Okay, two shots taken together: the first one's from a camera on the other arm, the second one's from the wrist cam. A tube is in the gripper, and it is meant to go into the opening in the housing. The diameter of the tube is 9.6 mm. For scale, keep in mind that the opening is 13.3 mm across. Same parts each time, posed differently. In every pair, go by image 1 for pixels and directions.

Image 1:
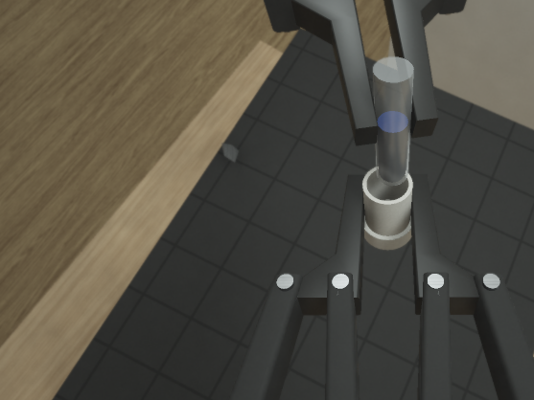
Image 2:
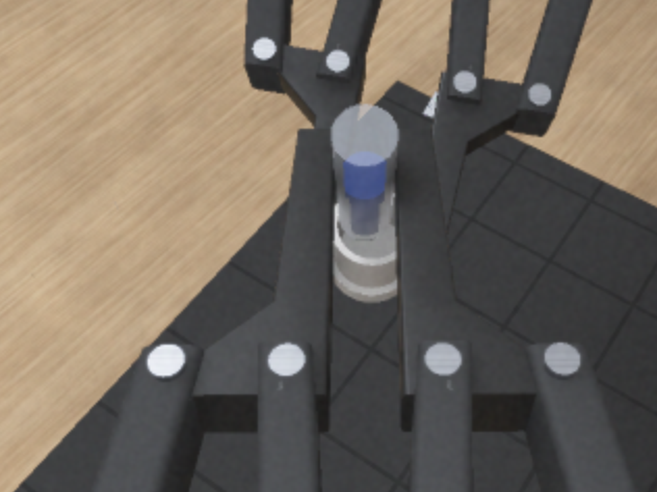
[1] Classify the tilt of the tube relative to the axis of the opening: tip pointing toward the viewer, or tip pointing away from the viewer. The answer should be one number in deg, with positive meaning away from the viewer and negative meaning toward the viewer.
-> 0

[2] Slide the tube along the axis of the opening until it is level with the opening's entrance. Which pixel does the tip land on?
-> (392, 183)

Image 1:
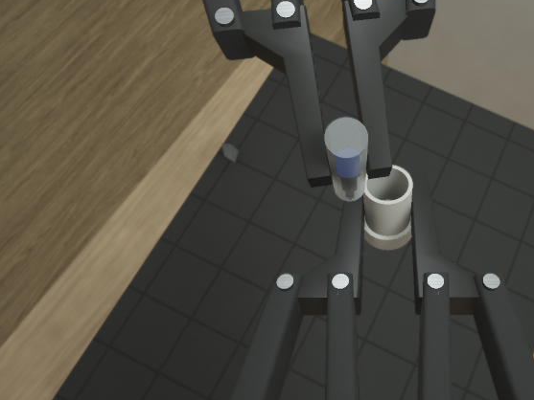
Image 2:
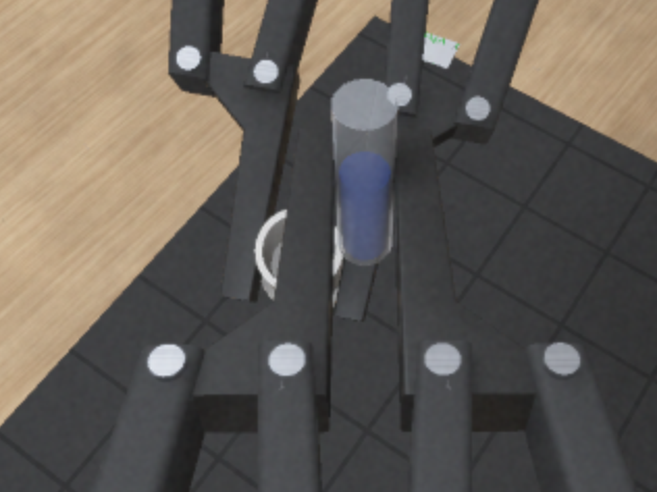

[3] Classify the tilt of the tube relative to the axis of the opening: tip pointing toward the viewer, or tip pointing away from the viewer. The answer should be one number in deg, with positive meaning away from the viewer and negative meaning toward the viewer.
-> +22

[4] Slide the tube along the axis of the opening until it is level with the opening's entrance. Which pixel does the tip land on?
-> (350, 190)

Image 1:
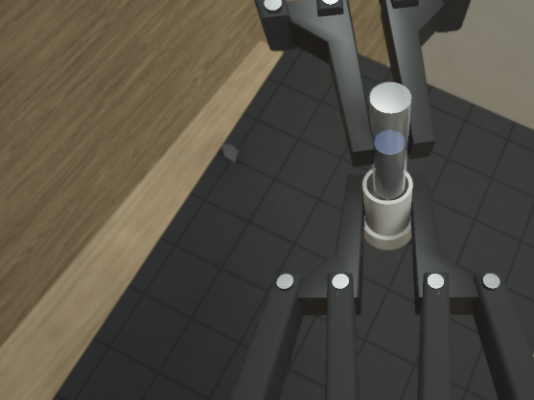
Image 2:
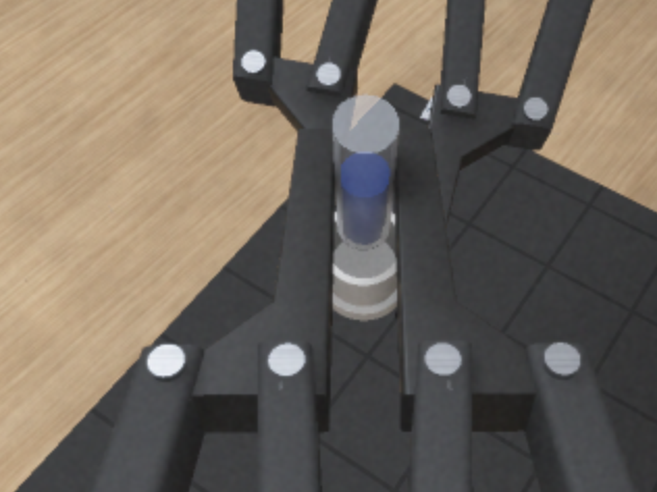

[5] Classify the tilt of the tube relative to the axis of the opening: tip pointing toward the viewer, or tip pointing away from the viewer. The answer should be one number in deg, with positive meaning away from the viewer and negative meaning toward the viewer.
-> +6

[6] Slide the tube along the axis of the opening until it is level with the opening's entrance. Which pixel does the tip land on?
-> (388, 190)

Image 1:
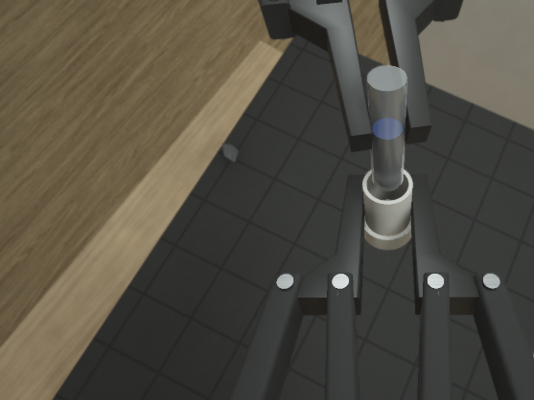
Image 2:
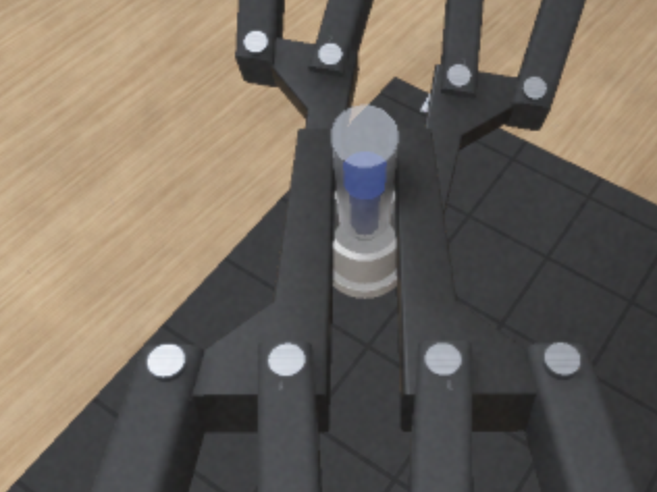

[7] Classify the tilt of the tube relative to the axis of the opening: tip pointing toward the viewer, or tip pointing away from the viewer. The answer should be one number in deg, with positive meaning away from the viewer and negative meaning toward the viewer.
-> 0

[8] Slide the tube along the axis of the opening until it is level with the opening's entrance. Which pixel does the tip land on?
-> (387, 183)
